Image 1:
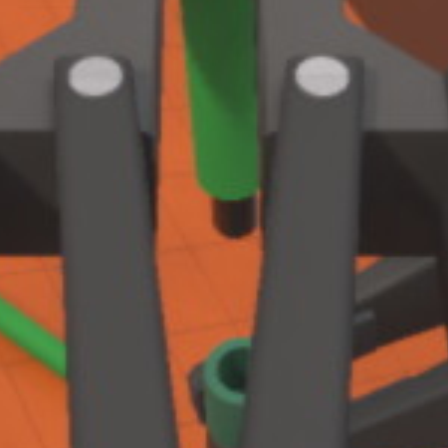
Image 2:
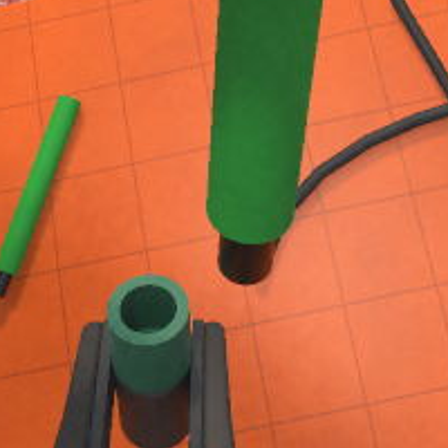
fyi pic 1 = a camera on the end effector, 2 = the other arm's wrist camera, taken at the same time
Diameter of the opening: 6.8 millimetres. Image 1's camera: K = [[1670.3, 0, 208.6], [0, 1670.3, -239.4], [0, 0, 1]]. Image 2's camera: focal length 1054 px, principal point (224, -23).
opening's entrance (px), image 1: (243, 370)
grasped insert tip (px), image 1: (235, 222)
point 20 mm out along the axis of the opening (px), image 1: (241, 265)
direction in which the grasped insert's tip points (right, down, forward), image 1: [0.06, 0.85, 0.52]
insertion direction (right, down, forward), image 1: [0.02, 0.83, 0.56]
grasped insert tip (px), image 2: (244, 263)
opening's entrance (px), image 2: (148, 308)
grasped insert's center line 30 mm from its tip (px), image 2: (265, 48)
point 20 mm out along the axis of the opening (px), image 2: (138, 194)
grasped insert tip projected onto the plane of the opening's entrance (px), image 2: (244, 338)
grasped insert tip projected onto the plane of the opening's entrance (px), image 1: (236, 291)
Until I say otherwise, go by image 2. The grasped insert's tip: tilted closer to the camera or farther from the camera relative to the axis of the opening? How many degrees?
closer, 1°
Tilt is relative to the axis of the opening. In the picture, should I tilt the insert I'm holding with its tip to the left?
No
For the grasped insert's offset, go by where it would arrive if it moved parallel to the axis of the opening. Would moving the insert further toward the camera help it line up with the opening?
No
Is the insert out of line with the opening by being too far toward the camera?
Yes
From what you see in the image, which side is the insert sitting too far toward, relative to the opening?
The right
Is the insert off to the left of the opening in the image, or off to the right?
It's off to the right.
